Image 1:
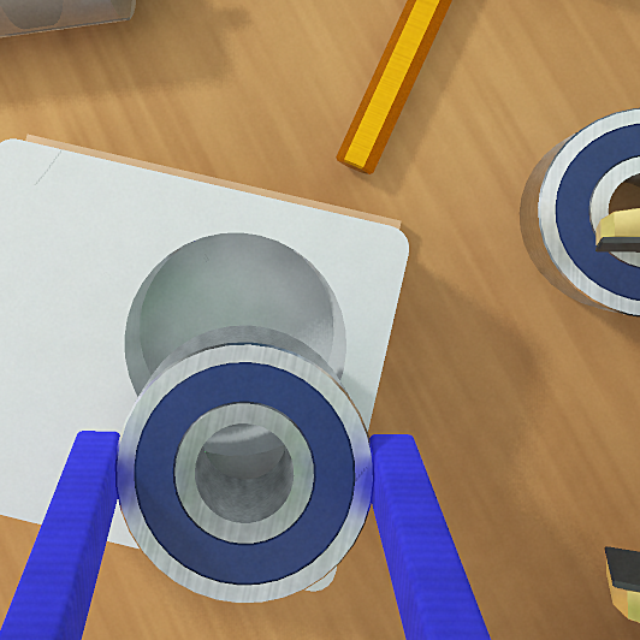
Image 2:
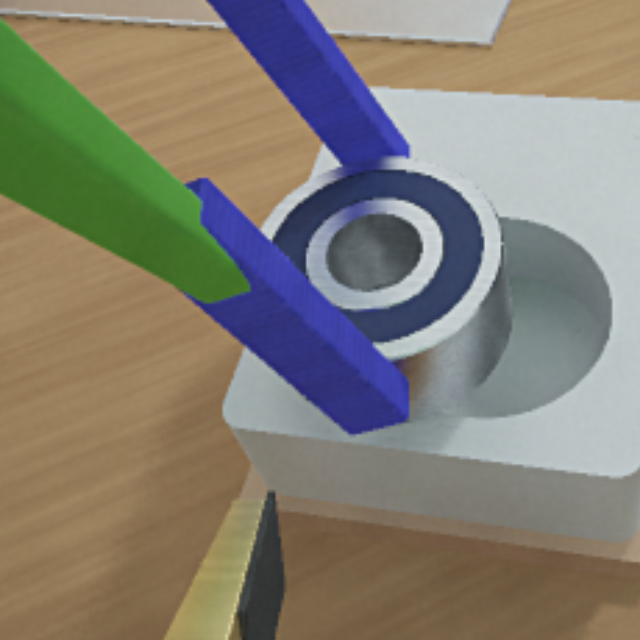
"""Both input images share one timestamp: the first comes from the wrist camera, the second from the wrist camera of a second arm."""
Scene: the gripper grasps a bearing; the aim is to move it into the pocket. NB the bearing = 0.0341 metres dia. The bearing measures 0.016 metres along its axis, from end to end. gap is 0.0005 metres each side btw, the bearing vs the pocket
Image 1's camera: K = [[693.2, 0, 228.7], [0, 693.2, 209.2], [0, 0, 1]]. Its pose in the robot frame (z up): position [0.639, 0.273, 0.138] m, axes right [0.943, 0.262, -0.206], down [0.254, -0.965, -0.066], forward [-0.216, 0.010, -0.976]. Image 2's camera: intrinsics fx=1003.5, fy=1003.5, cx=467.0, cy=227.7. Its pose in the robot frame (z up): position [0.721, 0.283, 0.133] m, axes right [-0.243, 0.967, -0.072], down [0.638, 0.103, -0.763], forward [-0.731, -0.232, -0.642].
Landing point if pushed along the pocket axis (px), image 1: [244, 432]
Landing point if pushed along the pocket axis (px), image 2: [396, 327]
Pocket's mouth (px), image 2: [491, 310]
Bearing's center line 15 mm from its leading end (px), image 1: [244, 471]
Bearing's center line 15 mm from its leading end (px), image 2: [375, 254]
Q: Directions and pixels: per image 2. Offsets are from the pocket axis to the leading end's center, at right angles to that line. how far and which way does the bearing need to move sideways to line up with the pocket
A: 13.8 mm right
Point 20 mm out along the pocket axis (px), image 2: [476, 223]
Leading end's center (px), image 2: [394, 318]
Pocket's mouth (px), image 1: [235, 343]
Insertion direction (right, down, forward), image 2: [0.11, 0.63, 0.77]
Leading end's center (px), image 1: [244, 436]
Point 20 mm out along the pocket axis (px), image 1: [232, 370]
